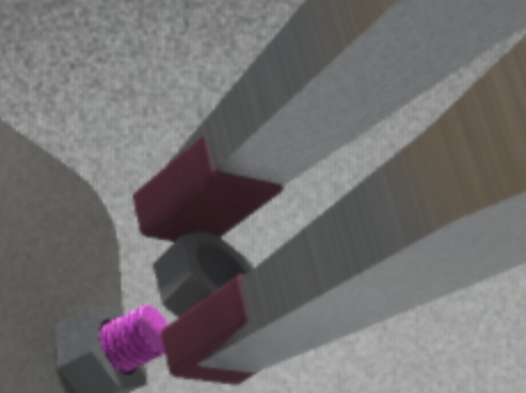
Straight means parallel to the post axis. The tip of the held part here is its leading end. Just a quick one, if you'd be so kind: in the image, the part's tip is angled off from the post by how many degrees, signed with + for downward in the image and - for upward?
+15.5°
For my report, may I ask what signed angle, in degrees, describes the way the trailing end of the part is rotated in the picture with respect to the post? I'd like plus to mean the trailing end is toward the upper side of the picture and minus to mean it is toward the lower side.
+15.5°
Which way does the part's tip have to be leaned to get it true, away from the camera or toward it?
Toward
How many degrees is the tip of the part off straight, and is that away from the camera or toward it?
5.6°, away from the camera
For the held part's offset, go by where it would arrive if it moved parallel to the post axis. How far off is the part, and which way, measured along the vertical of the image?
1.7 mm toward the top
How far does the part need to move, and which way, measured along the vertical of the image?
1.7 mm toward the bottom
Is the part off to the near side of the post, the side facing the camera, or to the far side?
near
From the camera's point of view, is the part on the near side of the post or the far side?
The near side.
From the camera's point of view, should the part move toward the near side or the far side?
Toward the far side.
